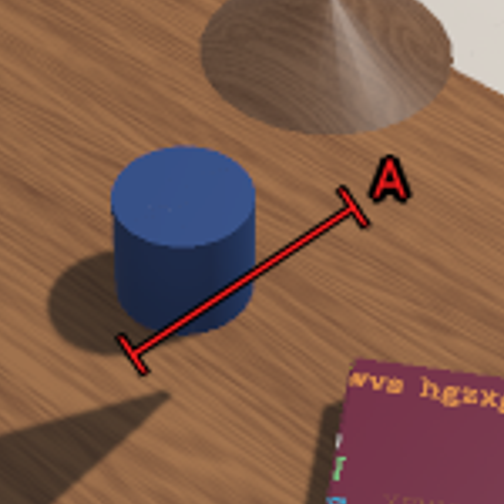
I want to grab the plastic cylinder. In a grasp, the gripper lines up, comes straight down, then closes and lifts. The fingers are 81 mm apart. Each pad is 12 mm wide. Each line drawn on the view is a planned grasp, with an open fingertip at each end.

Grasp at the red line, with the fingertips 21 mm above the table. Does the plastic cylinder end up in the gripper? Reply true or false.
false
